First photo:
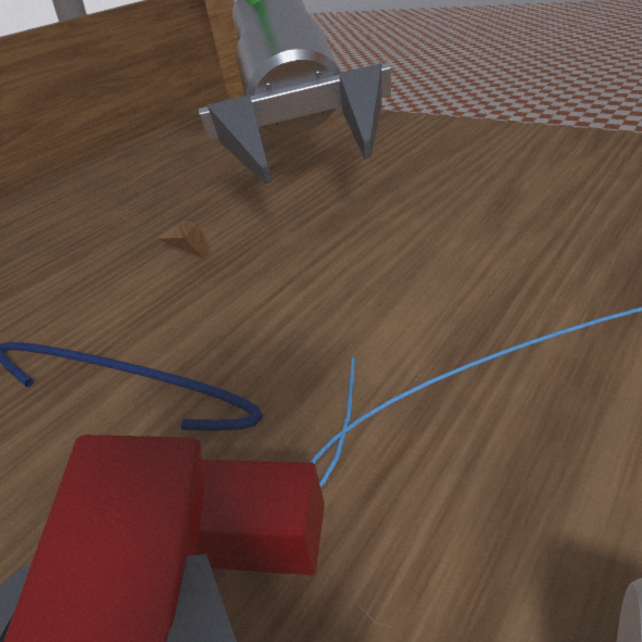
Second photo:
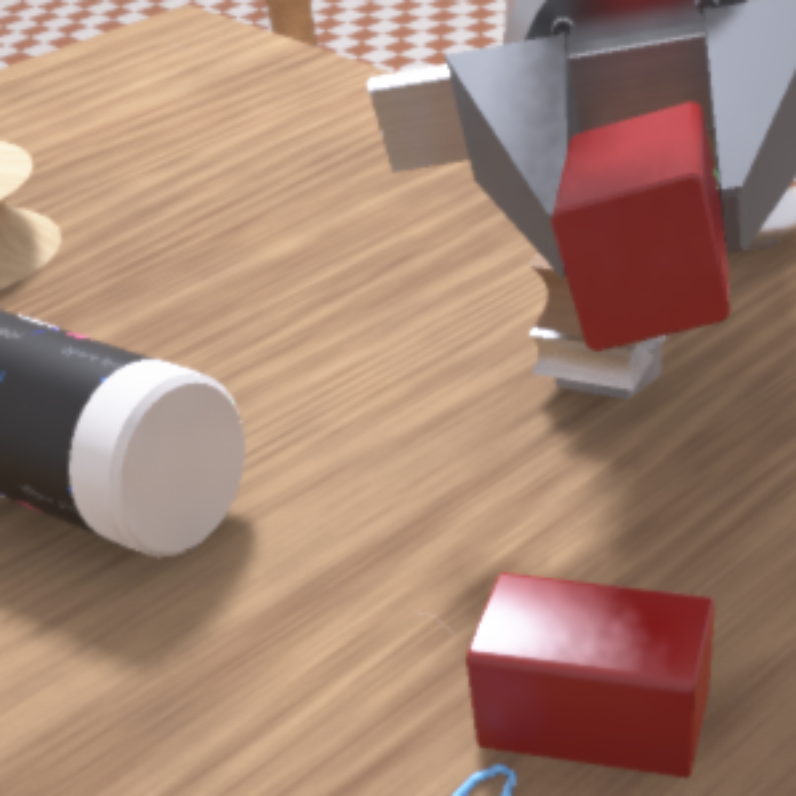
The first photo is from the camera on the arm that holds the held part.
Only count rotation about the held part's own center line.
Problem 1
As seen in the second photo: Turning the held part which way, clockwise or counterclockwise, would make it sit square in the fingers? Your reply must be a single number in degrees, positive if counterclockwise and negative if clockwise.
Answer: -7
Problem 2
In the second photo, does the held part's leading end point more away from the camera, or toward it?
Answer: toward
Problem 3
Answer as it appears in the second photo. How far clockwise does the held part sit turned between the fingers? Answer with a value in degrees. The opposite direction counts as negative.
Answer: -7
